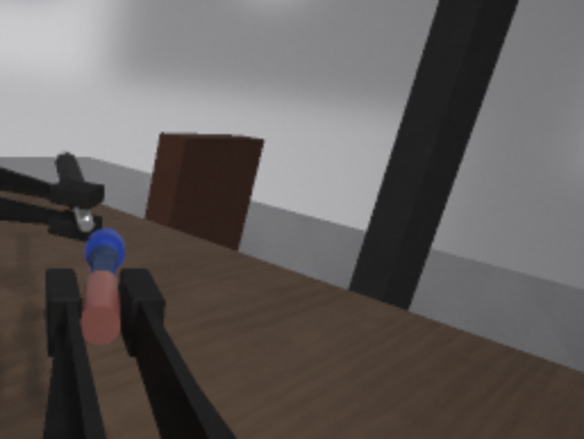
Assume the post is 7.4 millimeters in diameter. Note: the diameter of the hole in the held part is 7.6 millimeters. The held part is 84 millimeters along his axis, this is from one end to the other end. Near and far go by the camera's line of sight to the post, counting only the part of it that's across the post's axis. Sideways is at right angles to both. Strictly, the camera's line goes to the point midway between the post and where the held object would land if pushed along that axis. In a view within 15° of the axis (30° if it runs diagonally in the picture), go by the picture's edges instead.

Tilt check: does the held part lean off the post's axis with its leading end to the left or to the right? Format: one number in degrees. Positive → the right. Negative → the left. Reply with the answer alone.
+6

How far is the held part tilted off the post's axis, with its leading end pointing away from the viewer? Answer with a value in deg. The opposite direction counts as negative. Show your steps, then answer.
Leading end at [105, 247]
50 mm back along its center line: [102, 285]
If it were straight, that would be at [125, 301]
The difference has a component of 21.4 px toward the viewer
At about 2.68 px/mm, that's 21.4 / 2.68 = 8.0 mm
Its tail end leans asin(8.0 / 50) = 9° that way, so its leading end points away from the viewer
=> +9

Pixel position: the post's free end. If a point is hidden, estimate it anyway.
[86, 225]

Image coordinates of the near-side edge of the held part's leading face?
[99, 229]

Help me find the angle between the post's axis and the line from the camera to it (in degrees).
20 degrees

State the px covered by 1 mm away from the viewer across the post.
2.0

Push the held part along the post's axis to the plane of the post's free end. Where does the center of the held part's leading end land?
[97, 226]
